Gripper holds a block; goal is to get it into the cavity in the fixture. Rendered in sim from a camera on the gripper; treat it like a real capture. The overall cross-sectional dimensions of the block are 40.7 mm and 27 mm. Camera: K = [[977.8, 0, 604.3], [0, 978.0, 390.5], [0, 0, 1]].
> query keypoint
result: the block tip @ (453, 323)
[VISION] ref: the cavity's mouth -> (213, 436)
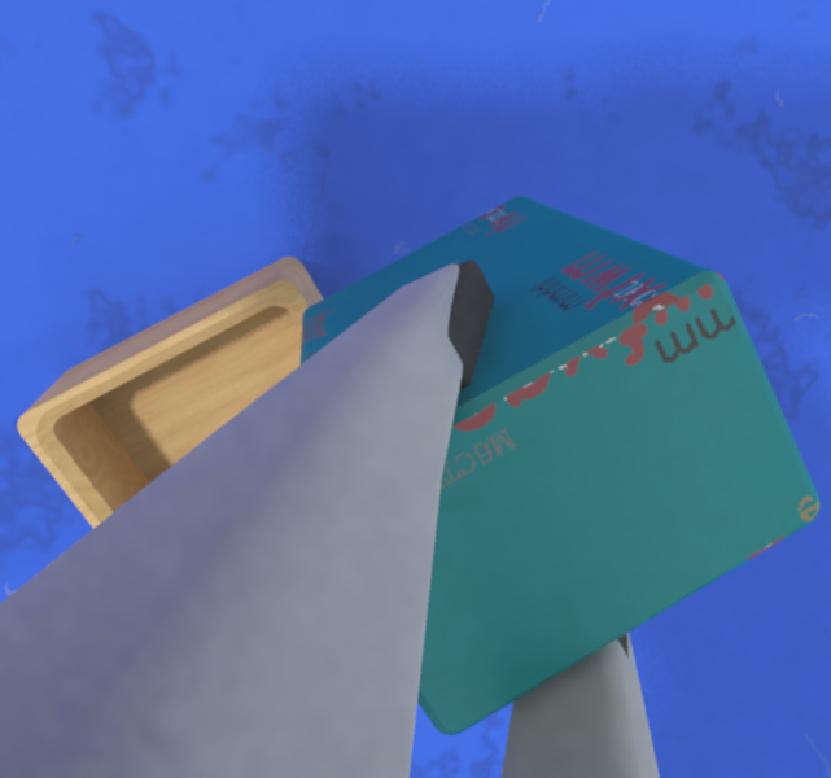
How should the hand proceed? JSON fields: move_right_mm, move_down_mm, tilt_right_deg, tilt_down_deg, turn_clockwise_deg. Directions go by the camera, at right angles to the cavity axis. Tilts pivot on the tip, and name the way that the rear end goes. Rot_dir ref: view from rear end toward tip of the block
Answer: {"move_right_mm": -39.9, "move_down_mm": 19.0, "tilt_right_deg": -1, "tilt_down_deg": 0, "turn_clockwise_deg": 0}
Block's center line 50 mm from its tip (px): (510, 408)
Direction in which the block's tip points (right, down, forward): [-0.28, -0.26, 0.92]
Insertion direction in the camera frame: [-0.26, -0.27, 0.93]

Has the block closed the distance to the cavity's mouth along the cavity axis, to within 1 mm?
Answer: No
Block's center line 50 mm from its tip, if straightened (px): (504, 410)
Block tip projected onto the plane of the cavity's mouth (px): (447, 312)
